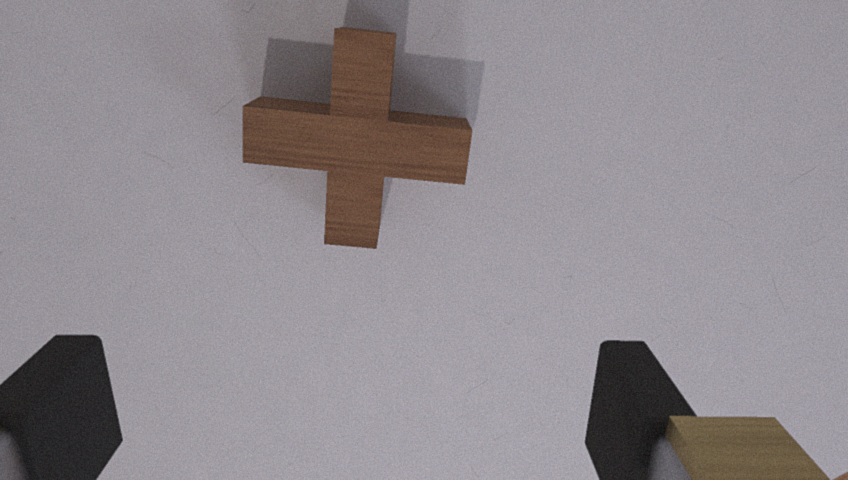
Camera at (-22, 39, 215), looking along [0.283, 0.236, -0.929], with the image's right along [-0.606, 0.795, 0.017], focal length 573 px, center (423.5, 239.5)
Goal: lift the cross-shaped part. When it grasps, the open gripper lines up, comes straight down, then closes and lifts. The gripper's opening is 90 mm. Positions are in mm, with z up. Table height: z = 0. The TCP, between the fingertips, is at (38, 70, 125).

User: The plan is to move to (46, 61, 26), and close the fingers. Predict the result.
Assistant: The fingers miss it, and close on air.
